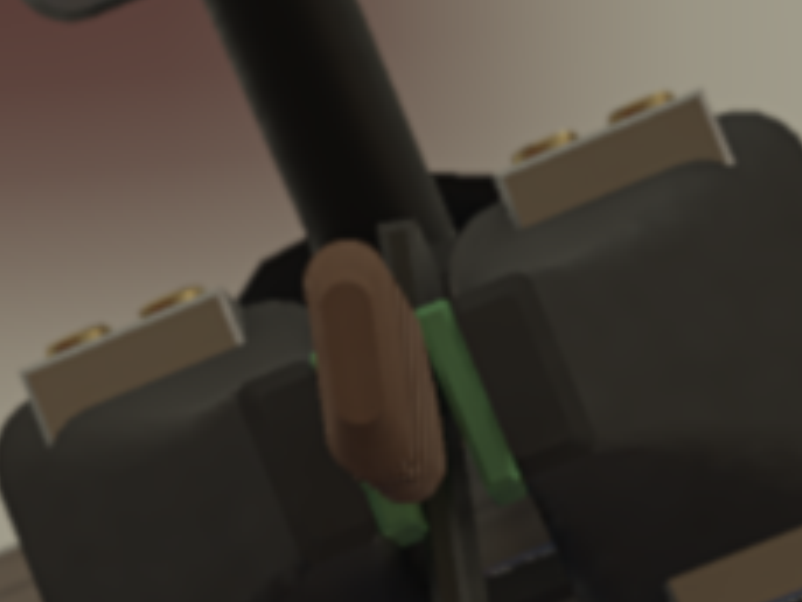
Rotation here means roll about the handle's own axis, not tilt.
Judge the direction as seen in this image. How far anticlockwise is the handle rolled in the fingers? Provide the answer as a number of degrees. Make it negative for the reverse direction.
-14
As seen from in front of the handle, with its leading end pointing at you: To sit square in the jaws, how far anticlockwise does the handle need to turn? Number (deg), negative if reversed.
14
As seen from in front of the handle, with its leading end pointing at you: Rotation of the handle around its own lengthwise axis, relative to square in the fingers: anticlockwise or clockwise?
clockwise
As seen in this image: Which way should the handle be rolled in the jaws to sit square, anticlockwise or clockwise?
anticlockwise
